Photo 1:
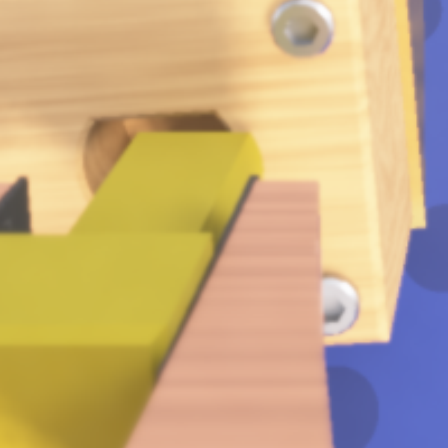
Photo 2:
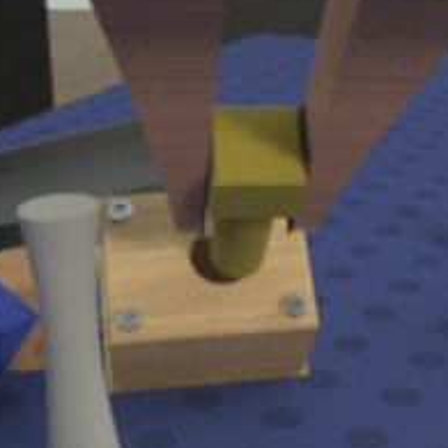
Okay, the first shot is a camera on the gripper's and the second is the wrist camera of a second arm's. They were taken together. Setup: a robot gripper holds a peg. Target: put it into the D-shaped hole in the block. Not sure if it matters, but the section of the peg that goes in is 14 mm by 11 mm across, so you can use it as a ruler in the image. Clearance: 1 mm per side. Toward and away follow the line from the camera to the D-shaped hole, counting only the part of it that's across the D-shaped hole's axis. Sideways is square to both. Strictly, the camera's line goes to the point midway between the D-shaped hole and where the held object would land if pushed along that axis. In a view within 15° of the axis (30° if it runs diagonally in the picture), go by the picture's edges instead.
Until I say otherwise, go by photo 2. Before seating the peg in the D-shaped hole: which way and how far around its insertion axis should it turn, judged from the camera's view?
counterclockwise 3.3°
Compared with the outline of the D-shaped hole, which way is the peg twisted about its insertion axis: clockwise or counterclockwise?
It's twisted clockwise.
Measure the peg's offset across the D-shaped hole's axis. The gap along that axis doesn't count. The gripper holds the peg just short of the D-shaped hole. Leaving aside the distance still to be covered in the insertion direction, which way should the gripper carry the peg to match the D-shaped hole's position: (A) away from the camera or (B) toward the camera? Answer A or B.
B
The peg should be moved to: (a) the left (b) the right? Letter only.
a
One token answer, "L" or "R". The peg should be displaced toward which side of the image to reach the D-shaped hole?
L
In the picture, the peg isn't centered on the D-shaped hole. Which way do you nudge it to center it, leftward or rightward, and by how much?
Leftward, 4.0 mm
